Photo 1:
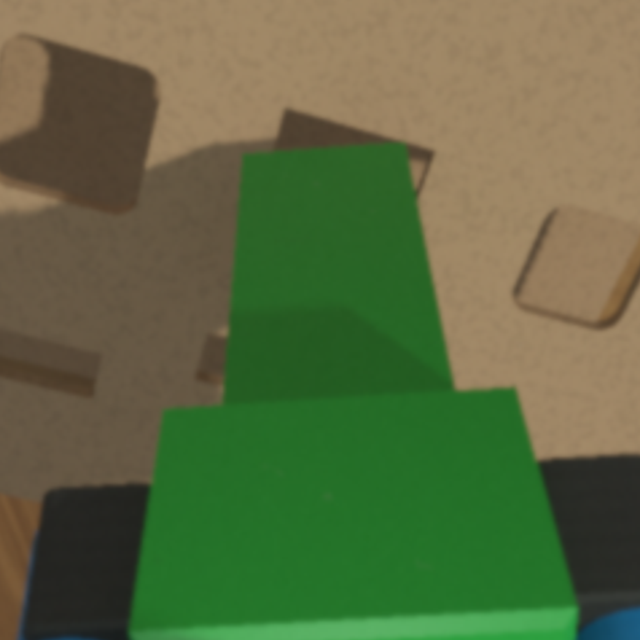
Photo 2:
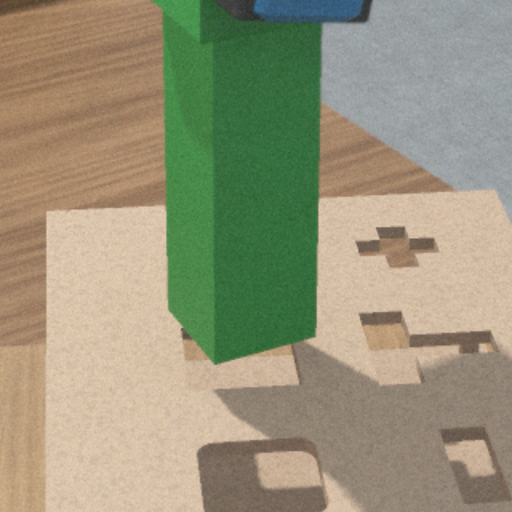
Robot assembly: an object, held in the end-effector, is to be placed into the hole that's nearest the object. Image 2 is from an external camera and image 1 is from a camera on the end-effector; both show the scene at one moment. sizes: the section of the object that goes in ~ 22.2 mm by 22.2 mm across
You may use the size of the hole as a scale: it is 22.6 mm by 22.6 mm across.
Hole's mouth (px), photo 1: (337, 201)
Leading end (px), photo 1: (328, 223)
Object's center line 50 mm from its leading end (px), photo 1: (339, 417)
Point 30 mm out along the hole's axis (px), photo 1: (344, 297)
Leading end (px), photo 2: (241, 322)
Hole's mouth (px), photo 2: (240, 355)
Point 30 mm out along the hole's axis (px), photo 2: (240, 225)
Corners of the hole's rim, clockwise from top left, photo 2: (180, 327), (288, 321), (302, 384), (188, 390)
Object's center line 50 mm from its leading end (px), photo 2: (241, 97)
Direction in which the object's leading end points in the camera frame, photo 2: [0.00, 0.93, 0.38]
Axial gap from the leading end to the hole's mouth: 8.7 mm
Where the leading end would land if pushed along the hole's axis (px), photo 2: (240, 359)
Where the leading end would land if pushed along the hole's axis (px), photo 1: (326, 198)
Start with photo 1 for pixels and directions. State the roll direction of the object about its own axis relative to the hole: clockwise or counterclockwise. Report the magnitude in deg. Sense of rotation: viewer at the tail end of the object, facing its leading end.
Counterclockwise, 20°
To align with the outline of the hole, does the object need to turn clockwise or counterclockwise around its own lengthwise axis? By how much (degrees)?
Clockwise, 20°
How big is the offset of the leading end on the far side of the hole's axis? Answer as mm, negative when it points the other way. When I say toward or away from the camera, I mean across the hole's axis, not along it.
-0.6
